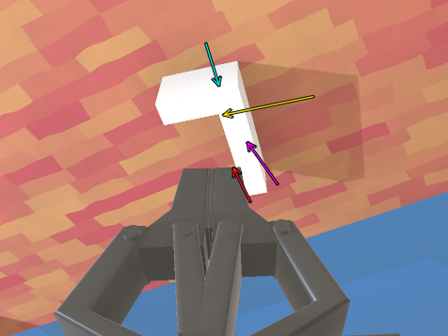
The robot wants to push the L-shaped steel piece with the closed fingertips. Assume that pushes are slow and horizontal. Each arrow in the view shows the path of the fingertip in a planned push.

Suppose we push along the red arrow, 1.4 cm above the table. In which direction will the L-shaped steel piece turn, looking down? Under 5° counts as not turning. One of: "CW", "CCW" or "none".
none
